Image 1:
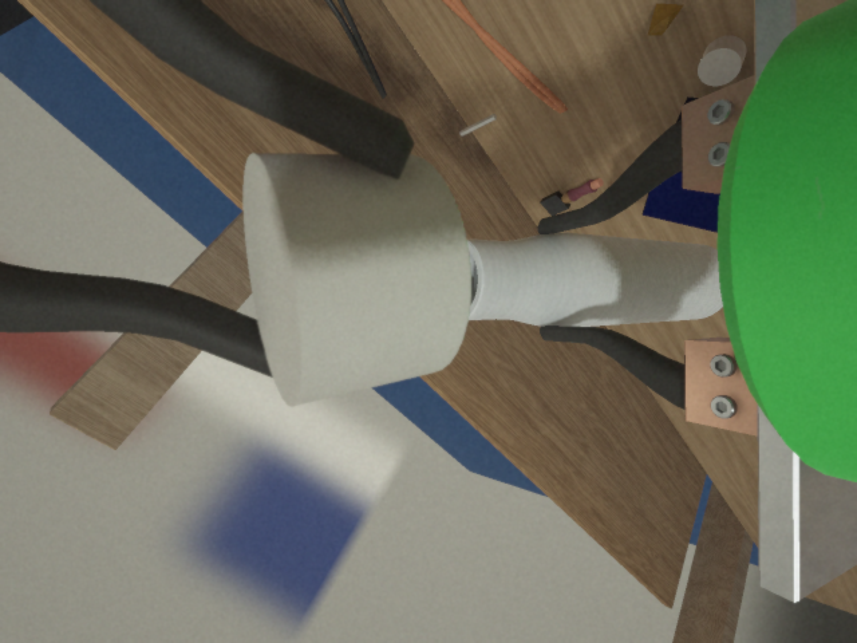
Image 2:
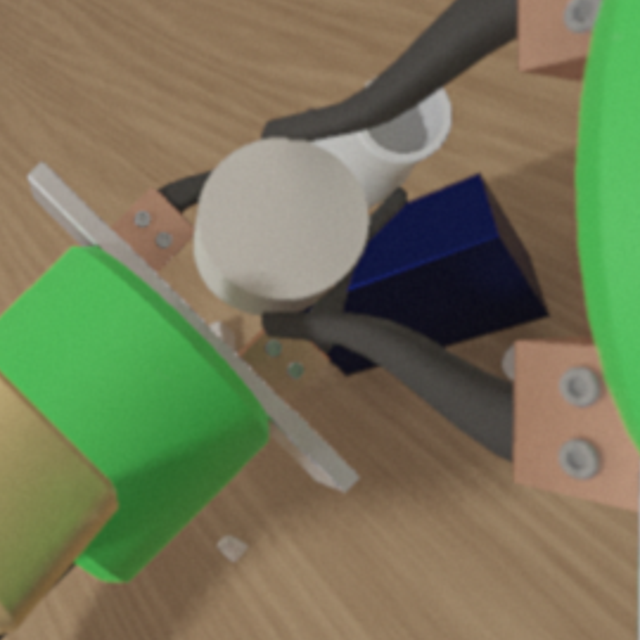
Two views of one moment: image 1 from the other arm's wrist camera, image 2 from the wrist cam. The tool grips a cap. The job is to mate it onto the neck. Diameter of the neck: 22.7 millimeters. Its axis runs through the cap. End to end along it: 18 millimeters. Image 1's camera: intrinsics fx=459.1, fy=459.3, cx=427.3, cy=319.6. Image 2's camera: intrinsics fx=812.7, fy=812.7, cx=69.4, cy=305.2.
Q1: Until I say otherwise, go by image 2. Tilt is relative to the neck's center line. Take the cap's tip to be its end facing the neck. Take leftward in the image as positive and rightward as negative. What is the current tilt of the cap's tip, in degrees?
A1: -2°
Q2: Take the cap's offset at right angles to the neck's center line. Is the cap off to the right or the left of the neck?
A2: It's off to the left.
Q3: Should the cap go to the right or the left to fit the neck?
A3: It should go to the right.
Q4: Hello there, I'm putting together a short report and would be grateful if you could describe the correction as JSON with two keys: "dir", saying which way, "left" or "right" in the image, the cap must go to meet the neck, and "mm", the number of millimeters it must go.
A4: {"dir": "right", "mm": 39.6}
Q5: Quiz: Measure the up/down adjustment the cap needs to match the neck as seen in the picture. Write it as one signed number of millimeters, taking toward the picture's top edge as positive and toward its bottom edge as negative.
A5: +35.9 mm
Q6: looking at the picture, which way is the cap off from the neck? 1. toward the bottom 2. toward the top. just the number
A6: 1
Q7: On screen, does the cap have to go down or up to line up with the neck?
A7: Up
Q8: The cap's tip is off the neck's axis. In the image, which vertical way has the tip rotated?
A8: Down
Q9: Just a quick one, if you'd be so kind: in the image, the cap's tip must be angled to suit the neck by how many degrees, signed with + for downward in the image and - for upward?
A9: -7°
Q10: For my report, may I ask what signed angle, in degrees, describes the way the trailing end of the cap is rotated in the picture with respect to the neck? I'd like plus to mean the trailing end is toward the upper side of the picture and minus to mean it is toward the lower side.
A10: +7°
